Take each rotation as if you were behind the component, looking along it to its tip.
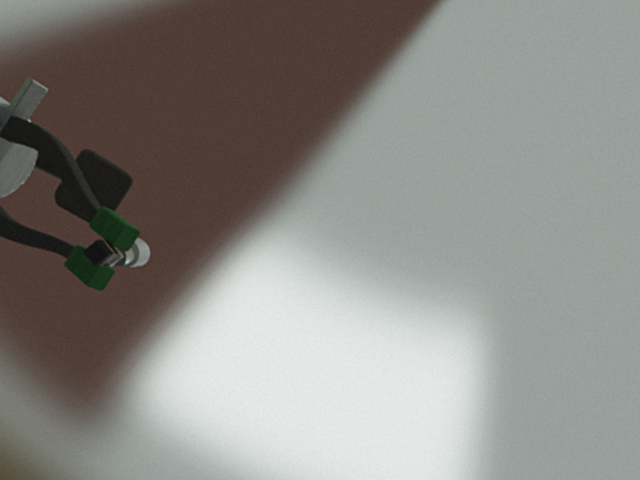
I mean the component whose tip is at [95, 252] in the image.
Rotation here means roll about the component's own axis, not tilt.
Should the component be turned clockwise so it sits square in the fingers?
yes
